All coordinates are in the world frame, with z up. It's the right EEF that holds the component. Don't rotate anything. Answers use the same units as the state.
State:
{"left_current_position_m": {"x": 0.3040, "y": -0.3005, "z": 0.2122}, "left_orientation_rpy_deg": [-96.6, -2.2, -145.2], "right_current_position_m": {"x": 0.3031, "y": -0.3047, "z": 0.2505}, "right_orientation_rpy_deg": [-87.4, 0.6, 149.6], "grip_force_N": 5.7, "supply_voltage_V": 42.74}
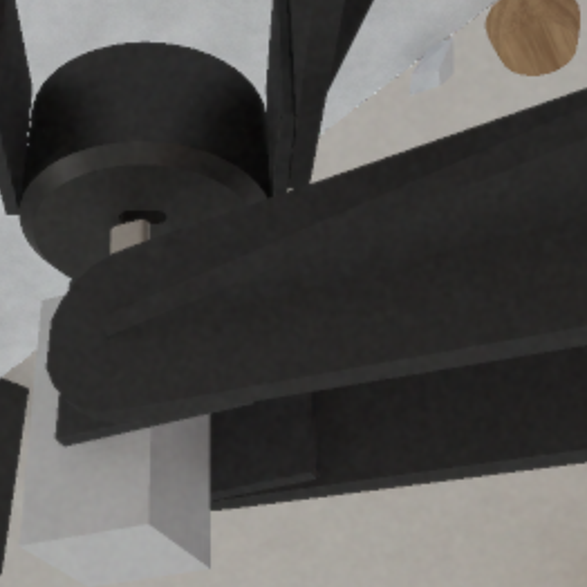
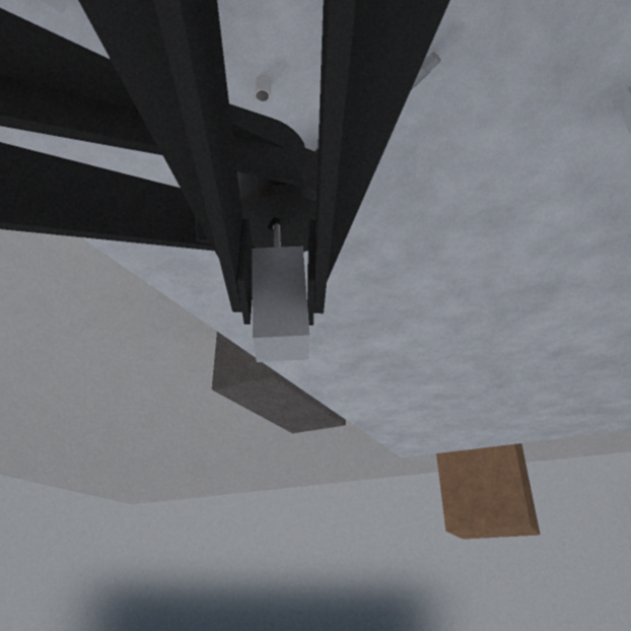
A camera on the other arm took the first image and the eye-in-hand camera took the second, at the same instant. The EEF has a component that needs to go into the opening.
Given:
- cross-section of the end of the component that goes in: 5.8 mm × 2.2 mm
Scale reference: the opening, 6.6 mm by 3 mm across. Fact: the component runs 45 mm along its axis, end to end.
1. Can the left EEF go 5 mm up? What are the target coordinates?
{"x": 0.3040, "y": -0.3005, "z": 0.2172}
